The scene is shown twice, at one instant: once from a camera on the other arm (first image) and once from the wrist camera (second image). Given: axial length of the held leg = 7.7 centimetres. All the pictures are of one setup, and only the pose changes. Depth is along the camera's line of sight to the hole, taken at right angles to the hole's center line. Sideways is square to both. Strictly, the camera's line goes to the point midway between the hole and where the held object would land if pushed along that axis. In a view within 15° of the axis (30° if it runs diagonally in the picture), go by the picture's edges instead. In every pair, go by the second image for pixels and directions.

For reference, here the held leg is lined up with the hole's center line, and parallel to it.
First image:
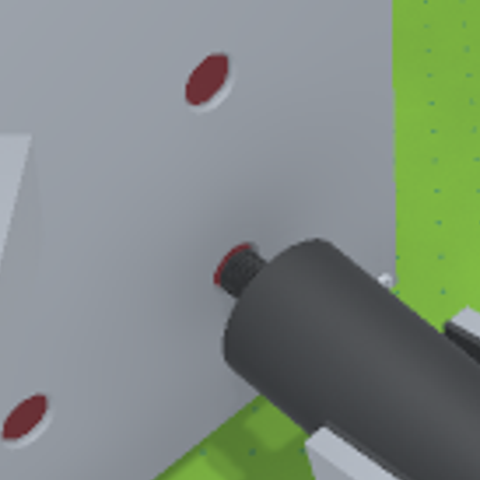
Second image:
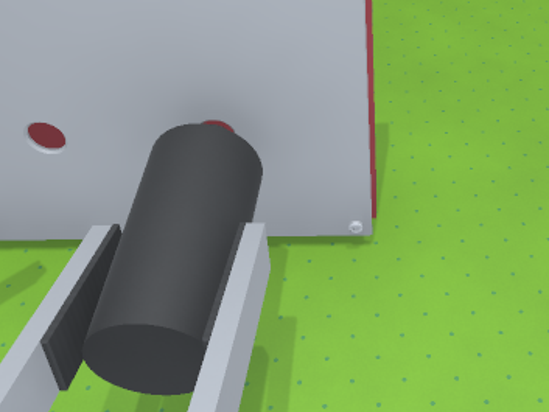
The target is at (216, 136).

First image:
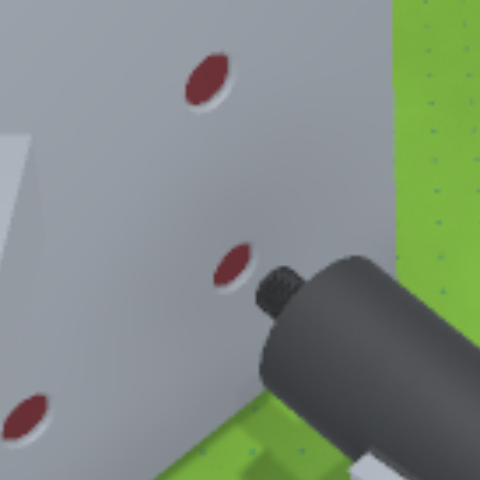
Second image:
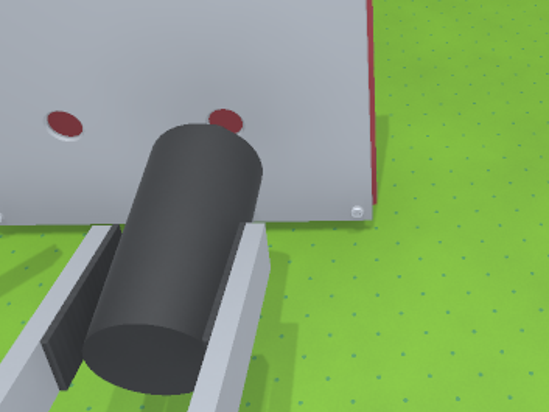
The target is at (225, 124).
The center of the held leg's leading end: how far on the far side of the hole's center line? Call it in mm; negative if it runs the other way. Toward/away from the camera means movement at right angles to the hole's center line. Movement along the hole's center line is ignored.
-4.0

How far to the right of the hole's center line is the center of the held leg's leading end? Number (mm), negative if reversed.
-1.7

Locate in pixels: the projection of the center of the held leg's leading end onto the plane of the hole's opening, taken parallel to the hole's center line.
(222, 113)

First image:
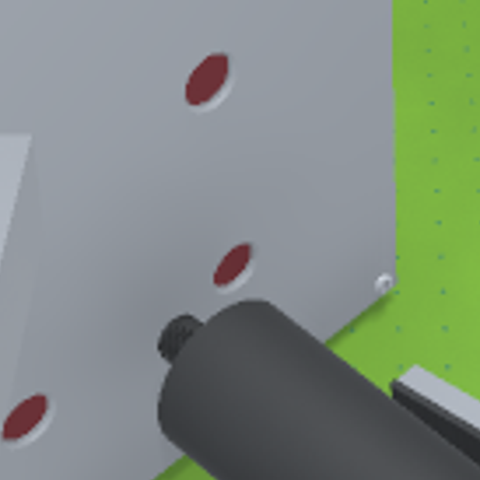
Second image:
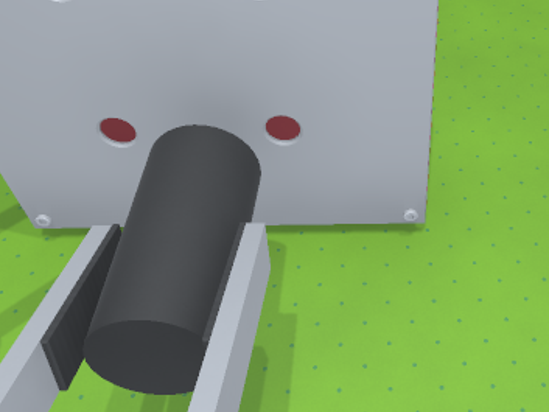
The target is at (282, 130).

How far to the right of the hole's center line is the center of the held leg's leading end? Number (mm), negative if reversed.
-19.8

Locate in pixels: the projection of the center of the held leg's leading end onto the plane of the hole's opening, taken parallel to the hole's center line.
(217, 127)

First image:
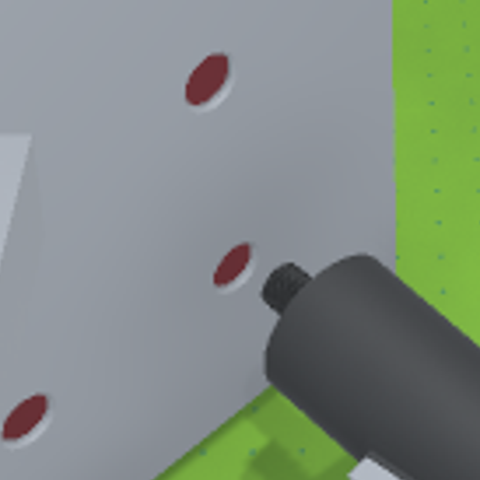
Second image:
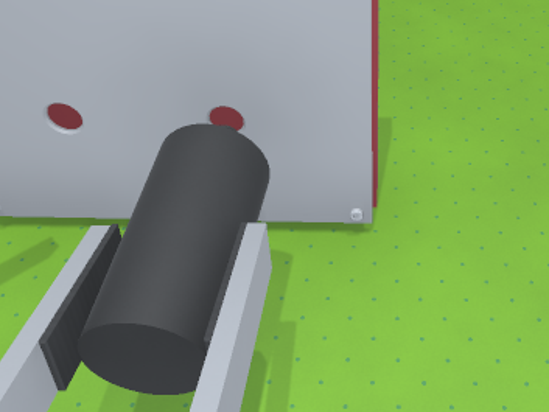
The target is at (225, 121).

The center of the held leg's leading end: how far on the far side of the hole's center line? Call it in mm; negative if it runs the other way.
-3.1

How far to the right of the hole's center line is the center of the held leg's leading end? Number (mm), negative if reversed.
+1.4

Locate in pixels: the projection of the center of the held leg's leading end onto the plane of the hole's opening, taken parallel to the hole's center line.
(232, 116)

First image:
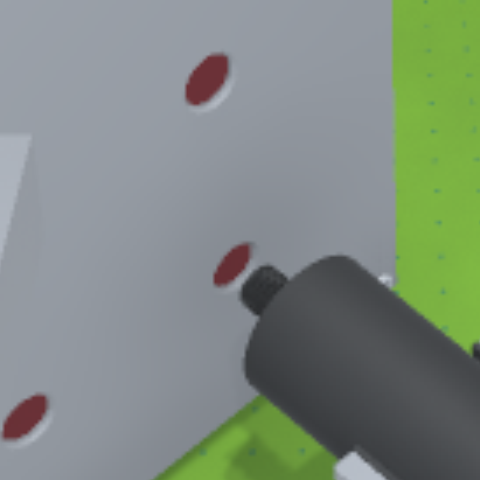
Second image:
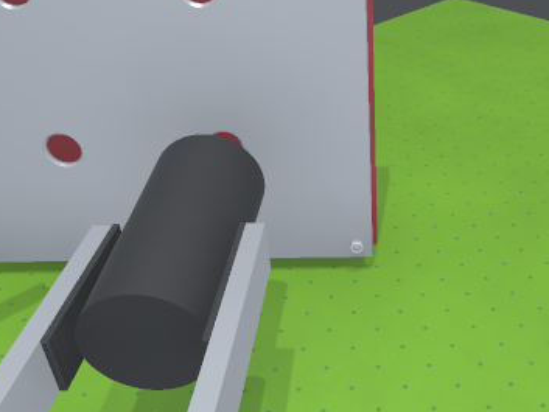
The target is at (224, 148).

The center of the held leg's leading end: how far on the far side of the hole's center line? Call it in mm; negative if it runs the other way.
-0.3

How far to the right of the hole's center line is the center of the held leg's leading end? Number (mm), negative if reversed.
-0.2

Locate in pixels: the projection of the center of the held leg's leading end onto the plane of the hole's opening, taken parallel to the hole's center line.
(224, 147)

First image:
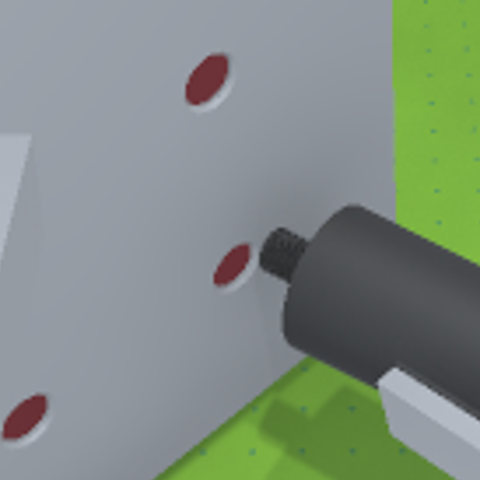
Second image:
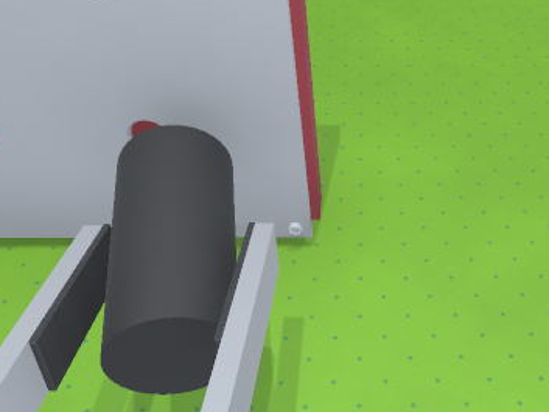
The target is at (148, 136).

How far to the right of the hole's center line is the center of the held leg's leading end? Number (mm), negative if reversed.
+8.0

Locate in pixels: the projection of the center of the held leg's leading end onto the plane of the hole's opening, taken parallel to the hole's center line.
(178, 137)
